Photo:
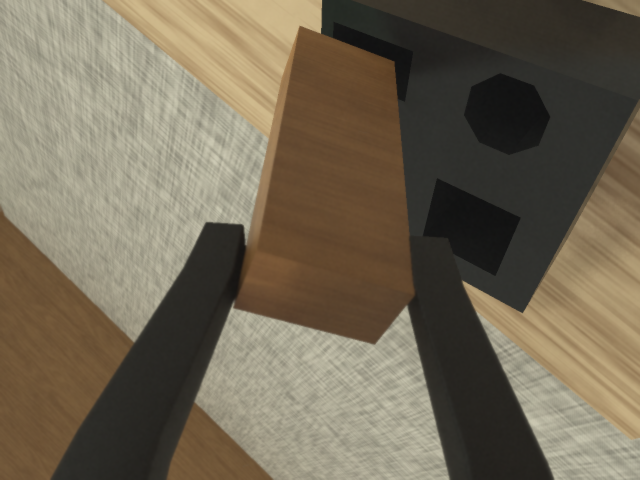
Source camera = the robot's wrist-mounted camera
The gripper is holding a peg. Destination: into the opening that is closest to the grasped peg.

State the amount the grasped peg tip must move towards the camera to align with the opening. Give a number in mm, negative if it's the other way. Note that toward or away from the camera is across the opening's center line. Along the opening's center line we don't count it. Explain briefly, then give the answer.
Leading end at (336, 69), opening at (369, 62)
Gap along the axis ≈ 22.9 mm
Pushed straight in, it lands at (370, 46)
Its miss has a component of 9.2 px closer to the camera
Scale that way ≈ 1.93 px/mm
Offset = 9.2 / 1.93 = 4.8 mm
So: -4.8
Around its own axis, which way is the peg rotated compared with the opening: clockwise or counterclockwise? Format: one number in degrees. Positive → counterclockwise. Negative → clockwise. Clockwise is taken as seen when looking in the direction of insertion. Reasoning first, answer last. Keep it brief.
Across its leading end, its midline runs from (290, 52) to (381, 86)
Matched to the opening, that would run from (288, 66) to (386, 73)
So it's rolled about 18° clockwise
So: -18
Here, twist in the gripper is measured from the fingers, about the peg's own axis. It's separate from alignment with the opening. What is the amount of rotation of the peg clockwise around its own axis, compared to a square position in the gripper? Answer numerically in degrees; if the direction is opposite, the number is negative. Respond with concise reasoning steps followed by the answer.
Across its leading end, its midline runs from (290, 52) to (381, 86)
Square in the fingers, that would run from (288, 66) to (386, 73)
So it's rolled about 18° clockwise
So: 18
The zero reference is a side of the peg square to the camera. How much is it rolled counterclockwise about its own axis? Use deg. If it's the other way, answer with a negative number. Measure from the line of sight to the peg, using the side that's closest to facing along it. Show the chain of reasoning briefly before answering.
Across its leading end, its midline runs from (290, 52) to (381, 86)
Square to the camera, that would run from (288, 66) to (386, 73)
So it's rolled about 18° clockwise
So: -18
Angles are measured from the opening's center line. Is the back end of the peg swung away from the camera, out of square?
No
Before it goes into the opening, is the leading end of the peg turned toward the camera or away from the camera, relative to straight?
away
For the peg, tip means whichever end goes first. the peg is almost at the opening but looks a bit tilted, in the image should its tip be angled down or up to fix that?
its tip should be angled down.
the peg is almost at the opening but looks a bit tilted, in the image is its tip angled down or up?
its tip is angled up.
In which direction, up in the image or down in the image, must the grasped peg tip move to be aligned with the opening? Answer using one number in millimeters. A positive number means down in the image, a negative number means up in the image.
4.8
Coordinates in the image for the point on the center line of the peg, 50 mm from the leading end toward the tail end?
(331, 148)
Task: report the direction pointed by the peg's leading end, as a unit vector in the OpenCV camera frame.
[0.06, -0.71, 0.70]
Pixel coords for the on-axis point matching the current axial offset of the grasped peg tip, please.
(336, 86)
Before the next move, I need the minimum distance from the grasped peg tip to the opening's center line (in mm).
6.8 mm
